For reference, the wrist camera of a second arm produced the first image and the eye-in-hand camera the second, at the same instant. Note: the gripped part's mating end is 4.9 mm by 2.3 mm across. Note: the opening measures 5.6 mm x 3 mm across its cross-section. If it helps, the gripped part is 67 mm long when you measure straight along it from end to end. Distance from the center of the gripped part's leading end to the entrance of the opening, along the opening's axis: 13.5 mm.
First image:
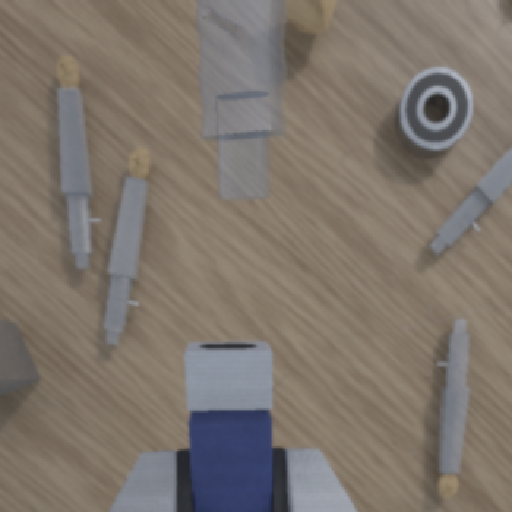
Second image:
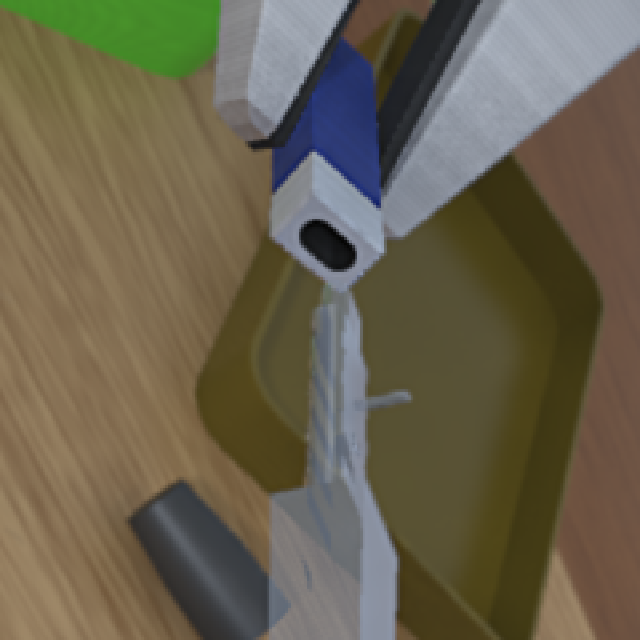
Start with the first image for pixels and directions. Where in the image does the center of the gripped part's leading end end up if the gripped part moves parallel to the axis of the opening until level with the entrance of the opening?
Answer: (246, 351)

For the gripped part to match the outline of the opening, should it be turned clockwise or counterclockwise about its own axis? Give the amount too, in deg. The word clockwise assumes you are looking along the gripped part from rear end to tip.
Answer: counterclockwise, 30°

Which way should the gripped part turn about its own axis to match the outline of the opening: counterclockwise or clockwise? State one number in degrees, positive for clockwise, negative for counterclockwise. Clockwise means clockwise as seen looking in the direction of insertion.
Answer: -30

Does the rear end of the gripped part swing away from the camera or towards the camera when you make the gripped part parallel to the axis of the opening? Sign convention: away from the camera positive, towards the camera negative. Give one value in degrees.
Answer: -3

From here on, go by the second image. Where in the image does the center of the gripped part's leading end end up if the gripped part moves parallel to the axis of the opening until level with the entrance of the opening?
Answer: (338, 206)

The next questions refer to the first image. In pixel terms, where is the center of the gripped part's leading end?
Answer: (244, 198)

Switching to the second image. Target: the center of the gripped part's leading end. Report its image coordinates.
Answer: (341, 305)

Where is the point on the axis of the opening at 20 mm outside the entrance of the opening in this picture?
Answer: (331, 395)

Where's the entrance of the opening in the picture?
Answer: (328, 246)

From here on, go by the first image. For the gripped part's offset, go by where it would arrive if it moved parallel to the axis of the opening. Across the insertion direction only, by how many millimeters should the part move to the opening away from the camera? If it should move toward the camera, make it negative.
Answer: +3.3 mm

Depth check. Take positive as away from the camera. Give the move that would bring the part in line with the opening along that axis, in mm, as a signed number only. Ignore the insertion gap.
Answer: +3.3

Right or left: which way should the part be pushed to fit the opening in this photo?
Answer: It should be pushed to the left.

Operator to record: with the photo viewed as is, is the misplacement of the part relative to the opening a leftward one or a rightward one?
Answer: Rightward

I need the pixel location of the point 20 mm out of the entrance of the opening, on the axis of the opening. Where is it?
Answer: (221, 119)

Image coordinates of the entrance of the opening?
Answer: (228, 346)

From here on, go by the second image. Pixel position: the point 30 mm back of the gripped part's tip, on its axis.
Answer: (334, 590)

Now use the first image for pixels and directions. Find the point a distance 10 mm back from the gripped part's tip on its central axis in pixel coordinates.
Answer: (241, 66)

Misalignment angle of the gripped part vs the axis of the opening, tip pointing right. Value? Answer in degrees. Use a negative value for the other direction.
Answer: 0

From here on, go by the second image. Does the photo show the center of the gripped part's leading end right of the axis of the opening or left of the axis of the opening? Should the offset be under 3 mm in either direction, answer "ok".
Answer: ok
